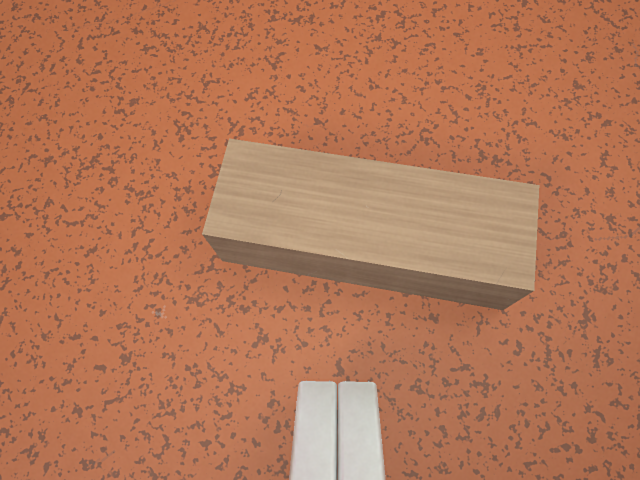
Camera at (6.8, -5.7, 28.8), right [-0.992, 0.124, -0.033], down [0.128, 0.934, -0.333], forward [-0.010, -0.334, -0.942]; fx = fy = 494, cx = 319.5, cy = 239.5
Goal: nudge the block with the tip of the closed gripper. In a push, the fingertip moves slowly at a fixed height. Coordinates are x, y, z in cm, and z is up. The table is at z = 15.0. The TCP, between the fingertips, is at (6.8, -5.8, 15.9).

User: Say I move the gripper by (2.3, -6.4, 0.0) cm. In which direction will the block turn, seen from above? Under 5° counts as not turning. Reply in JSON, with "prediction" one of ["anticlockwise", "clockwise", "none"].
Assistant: {"prediction": "clockwise"}

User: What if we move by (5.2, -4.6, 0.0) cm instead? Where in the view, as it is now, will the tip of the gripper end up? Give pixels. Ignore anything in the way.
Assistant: (128, 260)
